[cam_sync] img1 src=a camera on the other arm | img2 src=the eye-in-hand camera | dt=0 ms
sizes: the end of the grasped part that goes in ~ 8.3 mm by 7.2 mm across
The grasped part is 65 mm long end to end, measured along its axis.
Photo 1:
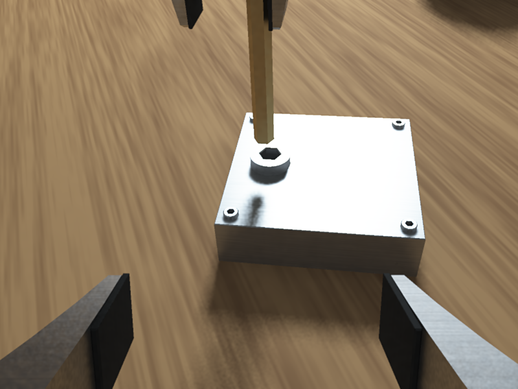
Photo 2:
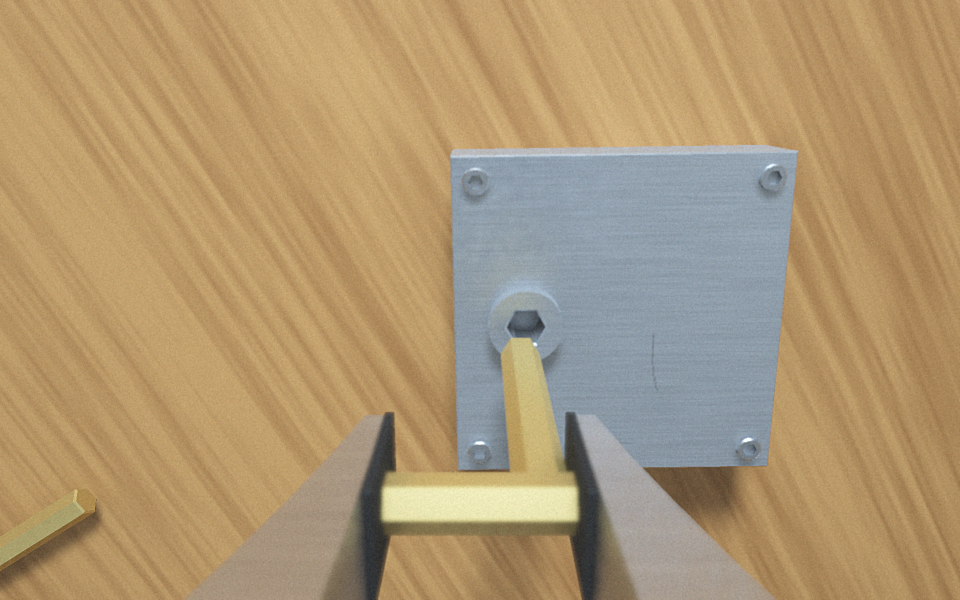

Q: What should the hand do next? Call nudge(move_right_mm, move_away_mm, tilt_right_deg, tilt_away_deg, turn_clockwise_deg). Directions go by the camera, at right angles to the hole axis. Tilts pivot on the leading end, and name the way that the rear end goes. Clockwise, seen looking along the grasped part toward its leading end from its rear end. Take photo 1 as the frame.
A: nudge(2.2, 2.6, 0, 0, -1)
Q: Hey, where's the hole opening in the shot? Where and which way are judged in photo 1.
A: (270, 153)
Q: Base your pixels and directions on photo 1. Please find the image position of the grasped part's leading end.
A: (264, 139)
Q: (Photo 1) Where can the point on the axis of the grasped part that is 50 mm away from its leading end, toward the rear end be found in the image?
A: (259, 17)
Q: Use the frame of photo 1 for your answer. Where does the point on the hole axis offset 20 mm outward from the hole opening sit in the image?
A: (268, 112)
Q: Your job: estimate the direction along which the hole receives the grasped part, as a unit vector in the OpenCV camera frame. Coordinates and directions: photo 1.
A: [0.04, 0.75, 0.66]
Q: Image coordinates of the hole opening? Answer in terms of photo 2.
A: (526, 327)
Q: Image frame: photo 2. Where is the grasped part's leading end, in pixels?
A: (520, 353)
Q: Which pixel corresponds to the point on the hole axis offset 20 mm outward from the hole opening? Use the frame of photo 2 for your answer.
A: (532, 358)
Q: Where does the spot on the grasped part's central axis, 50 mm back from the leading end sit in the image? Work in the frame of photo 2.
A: (537, 465)
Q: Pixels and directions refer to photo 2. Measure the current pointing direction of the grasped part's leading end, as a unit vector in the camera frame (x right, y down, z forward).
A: [0.00, -0.27, 0.96]
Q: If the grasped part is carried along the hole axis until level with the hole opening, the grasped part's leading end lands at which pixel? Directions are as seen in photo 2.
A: (518, 339)
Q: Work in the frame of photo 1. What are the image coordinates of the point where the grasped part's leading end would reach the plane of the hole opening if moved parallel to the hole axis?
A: (264, 157)
